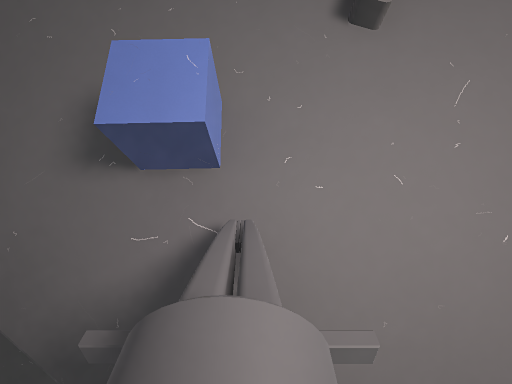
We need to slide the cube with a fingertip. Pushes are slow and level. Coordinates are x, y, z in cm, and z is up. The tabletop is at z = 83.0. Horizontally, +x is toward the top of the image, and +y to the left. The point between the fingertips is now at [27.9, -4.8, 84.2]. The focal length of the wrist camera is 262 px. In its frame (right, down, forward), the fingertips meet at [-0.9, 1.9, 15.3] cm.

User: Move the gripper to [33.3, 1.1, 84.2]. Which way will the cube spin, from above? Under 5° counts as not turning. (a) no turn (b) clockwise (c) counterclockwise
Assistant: b

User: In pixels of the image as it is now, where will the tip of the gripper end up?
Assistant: [151, 144]
